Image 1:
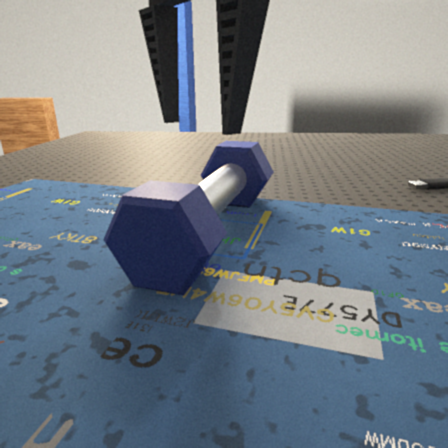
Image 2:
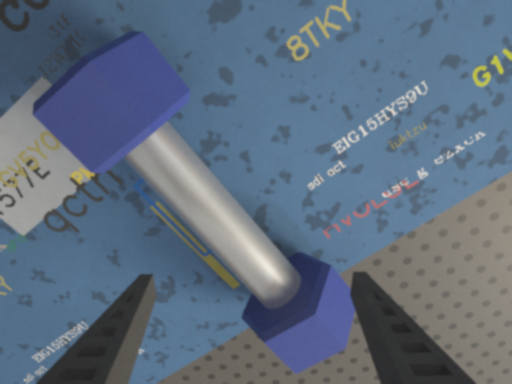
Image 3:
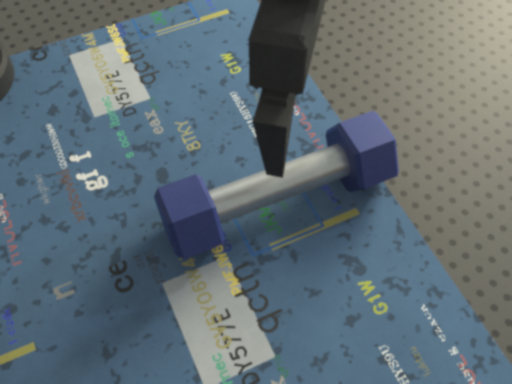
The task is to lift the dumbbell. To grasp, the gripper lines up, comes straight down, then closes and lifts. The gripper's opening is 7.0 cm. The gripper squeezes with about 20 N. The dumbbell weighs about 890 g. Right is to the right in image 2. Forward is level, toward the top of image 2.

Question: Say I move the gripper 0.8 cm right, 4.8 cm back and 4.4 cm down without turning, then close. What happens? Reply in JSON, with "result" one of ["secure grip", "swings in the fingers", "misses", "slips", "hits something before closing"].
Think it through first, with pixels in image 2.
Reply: Open fingertips: [202, 304] and [335, 303]
Their height above the table: 2.5 cm
Way in: a finger hits the dumbbell at [345, 347].
Answer: {"result": "hits something before closing"}

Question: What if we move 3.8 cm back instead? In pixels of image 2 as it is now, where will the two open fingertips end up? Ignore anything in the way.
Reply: [166, 362] and [340, 360]

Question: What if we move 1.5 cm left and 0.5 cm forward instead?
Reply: [110, 274] and [311, 272]
